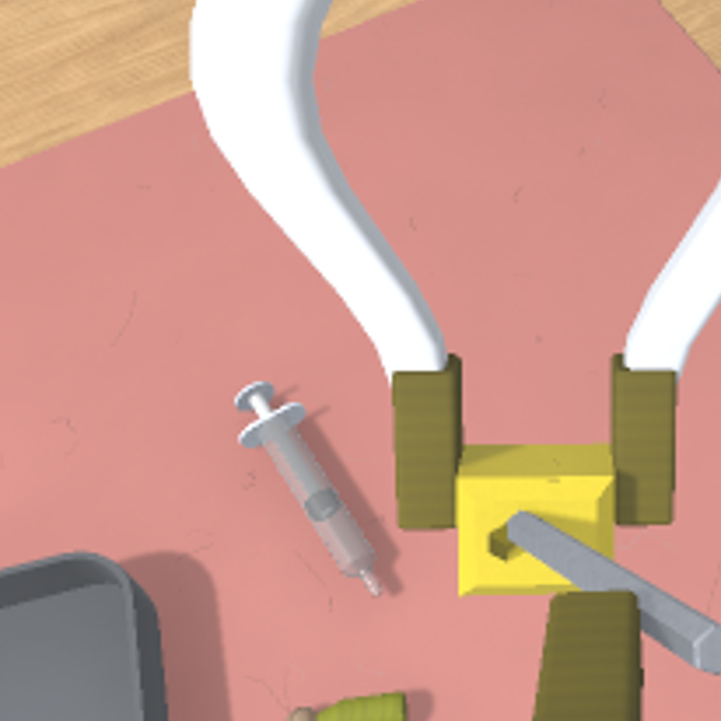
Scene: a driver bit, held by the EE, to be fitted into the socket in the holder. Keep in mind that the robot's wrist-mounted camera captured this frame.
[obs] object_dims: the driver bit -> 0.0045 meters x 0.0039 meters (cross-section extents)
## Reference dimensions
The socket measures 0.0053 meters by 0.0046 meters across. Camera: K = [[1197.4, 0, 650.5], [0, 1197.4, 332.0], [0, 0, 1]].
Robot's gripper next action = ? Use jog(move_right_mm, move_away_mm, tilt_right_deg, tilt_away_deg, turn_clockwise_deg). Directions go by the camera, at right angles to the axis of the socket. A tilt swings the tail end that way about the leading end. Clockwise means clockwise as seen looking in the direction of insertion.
jog(-1.7, 2.7, -18, 11, 4)
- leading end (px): (521, 526)
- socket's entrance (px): (506, 543)
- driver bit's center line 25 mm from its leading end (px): (592, 572)
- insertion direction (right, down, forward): [-0.08, -0.22, 0.97]
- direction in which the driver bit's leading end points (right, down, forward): [-0.40, -0.05, 0.91]
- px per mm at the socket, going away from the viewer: 7.4
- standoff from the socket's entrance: 0.8 mm
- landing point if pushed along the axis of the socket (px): (521, 524)
